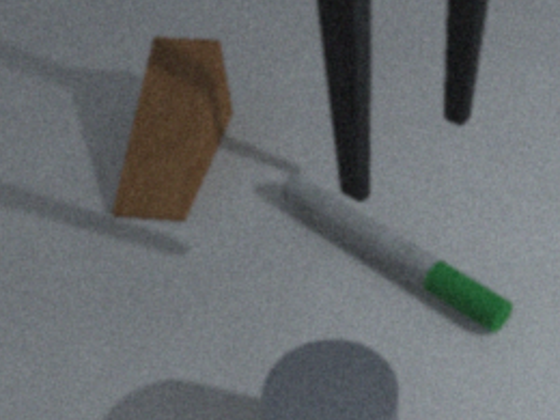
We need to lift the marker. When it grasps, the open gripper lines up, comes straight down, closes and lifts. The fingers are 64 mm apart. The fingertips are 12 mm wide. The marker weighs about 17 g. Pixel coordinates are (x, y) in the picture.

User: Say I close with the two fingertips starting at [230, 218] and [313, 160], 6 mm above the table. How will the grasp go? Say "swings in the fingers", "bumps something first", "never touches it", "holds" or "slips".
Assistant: never touches it
